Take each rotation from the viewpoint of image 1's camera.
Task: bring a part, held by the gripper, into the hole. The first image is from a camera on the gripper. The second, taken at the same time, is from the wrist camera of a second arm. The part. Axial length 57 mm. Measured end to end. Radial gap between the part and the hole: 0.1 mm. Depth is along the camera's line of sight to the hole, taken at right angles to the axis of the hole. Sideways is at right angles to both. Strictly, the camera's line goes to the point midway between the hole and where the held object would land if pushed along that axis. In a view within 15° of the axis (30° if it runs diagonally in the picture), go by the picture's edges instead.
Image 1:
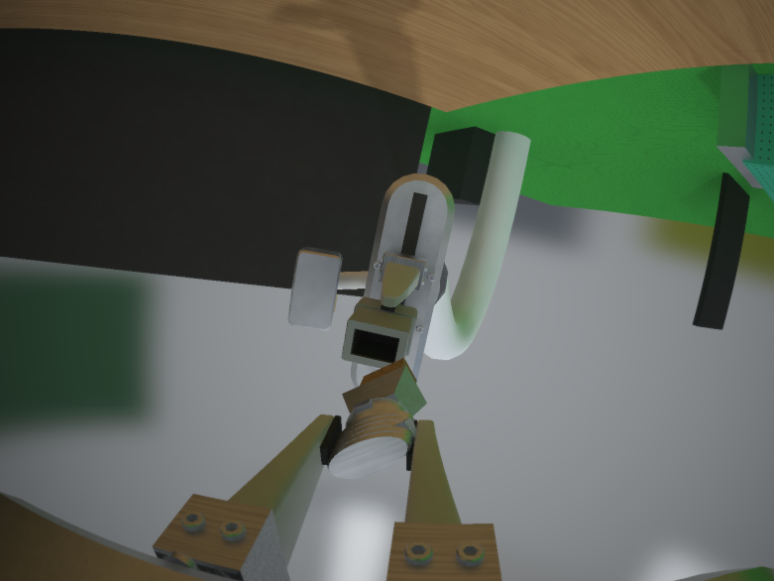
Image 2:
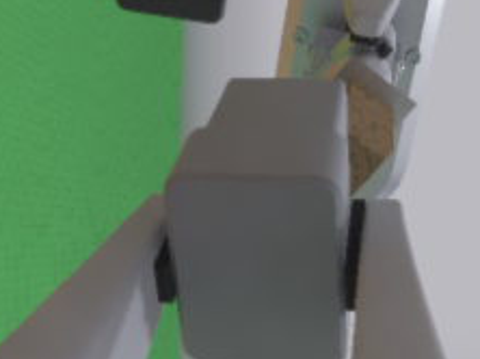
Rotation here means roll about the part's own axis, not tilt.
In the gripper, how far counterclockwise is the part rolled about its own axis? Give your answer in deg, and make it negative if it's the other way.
28
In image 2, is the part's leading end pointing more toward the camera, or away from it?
toward
